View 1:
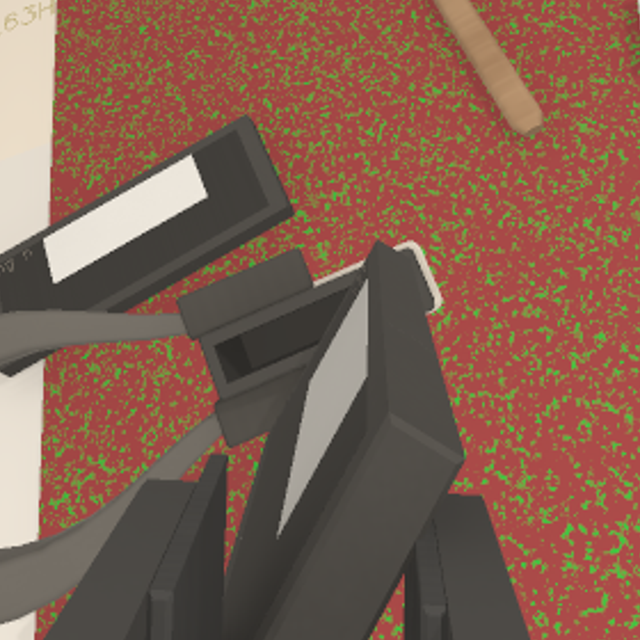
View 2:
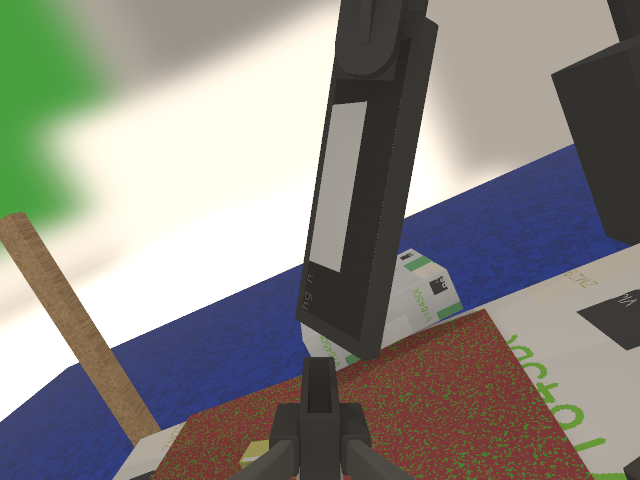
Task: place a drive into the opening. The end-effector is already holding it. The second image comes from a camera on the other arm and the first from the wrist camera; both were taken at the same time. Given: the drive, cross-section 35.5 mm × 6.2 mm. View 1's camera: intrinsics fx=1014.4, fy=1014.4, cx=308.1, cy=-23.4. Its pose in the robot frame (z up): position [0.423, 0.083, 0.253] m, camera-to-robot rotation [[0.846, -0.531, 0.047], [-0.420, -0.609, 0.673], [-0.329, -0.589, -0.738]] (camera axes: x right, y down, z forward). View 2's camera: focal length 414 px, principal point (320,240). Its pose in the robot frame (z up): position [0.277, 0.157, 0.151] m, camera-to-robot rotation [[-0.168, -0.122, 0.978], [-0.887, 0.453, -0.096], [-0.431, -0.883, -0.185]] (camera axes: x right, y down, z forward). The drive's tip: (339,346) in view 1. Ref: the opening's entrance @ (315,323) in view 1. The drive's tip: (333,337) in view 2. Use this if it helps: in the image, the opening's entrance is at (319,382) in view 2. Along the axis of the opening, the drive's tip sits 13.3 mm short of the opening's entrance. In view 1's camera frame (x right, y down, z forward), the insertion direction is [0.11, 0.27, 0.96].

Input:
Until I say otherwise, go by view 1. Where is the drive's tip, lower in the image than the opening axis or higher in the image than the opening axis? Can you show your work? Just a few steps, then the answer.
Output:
Leading end at (339,346), opening at (315,323)
Gap along the axis ≈ 13.3 mm
Pushed straight in, it lands at (345,340)
Its miss has a component of 16.6 px down in the image
Scale that way ≈ 6.1 px/mm
Offset = 16.6 / 6.1 = 2.7 mm
=> Lower

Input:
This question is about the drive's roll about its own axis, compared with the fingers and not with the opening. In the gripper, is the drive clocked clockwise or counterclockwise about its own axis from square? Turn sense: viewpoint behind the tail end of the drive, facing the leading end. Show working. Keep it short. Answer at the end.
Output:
Across its leading end, its midline runs from (325,337) to (353,354)
Square in the fingers, that would run from (323,345) to (355,347)
So it's rolled about 28° clockwise
=> Clockwise

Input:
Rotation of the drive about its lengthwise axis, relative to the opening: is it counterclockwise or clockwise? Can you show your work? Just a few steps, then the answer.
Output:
Across its leading end, its midline runs from (325,337) to (353,354)
Matched to the opening, that would run from (332,331) to (345,361)
So it's rolled about 37° counterclockwise
=> Counterclockwise

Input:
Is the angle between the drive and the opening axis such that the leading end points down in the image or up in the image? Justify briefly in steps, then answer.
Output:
Leading end at (339,346)
50 mm back along its center line: (326,452)
If it were straight, that would be at (301,382)
The difference has a component of 69.9 px down in the image
At about 9.63 px/mm, that's 69.9 / 9.63 = 7.3 mm
Its tail end leans asin(7.3 / 50) = 8° that way, so its leading end points up in the image
=> Up
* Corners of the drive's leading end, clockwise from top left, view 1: (378,242), (406,259), (299,452), (271,434)
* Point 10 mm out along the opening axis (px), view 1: (309,326)
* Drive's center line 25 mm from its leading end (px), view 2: (345,262)
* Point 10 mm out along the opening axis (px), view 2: (319,352)
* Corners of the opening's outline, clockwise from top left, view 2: (309,358), (328,358), (332,412), (307,413)
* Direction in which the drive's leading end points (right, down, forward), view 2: [-0.15, 0.98, 0.13]
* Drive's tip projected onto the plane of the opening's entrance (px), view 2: (333,376)

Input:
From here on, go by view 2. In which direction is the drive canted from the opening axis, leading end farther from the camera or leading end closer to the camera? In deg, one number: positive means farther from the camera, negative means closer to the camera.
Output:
0
